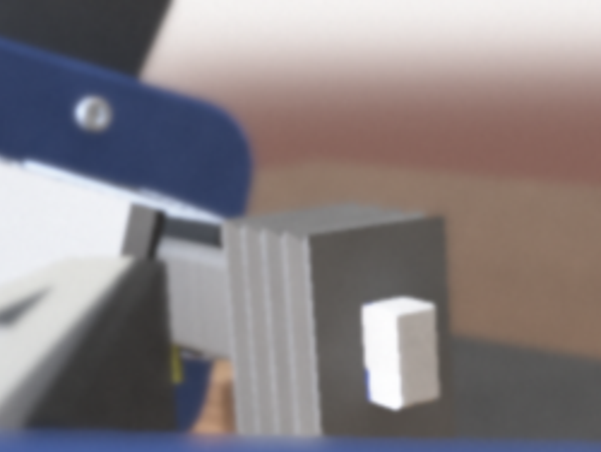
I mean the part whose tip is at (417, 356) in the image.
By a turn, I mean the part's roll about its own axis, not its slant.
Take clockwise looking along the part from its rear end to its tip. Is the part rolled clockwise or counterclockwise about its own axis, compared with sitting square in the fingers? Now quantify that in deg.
clockwise, 19°
